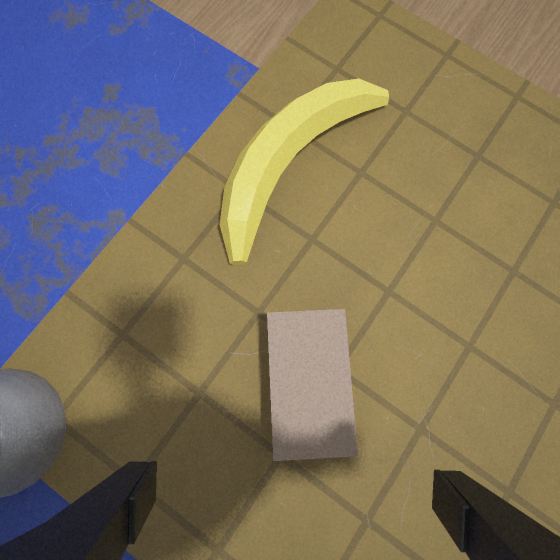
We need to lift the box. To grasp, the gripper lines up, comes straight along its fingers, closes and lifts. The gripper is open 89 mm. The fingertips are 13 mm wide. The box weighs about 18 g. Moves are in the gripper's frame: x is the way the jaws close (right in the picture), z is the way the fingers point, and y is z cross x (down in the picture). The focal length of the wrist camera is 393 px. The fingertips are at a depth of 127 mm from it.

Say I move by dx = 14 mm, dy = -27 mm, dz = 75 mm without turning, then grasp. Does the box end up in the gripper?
No
